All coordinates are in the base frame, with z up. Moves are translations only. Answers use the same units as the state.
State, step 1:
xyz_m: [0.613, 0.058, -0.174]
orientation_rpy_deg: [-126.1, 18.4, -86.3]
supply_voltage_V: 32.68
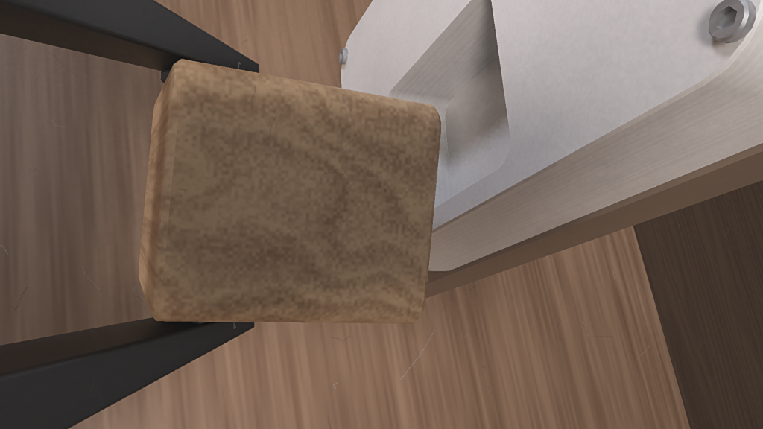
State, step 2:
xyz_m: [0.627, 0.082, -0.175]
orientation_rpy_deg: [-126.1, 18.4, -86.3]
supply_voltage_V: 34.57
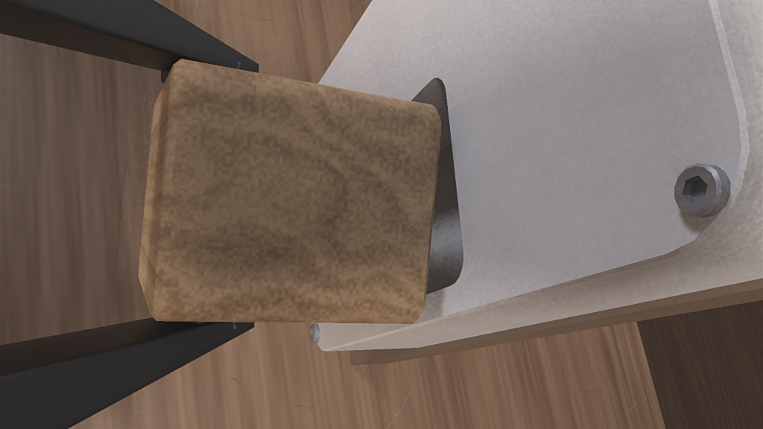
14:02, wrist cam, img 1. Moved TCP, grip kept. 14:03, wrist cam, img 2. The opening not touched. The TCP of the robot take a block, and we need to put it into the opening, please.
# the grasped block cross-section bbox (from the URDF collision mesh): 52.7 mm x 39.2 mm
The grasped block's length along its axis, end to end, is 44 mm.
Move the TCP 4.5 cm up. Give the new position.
[0.627, 0.082, -0.130]
